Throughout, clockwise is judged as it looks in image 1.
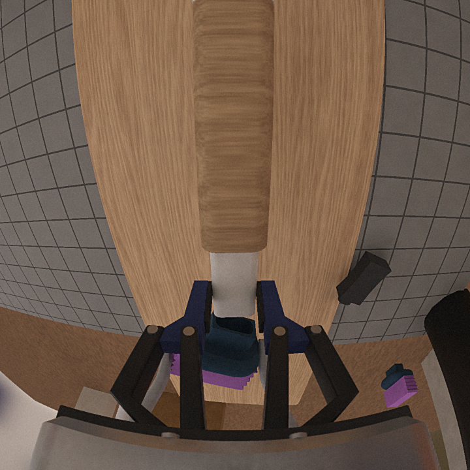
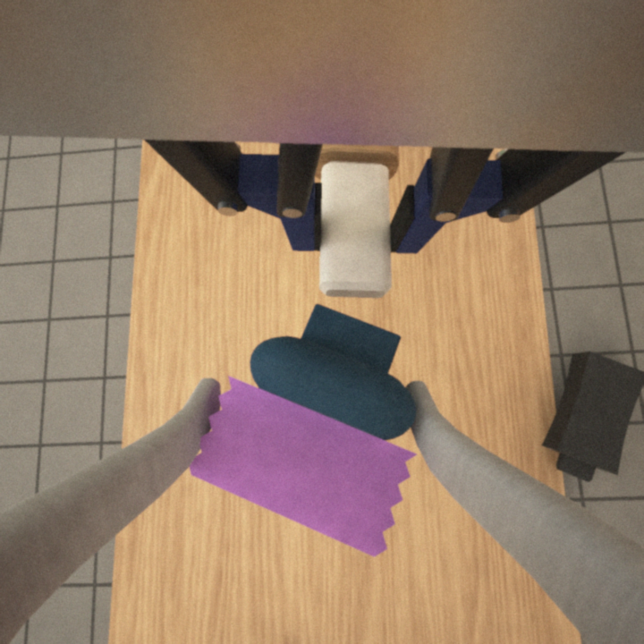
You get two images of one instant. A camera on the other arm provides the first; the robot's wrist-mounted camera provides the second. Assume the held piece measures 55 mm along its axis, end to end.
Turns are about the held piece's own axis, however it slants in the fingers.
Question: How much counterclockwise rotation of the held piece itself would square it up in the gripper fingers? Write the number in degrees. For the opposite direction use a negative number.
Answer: 0
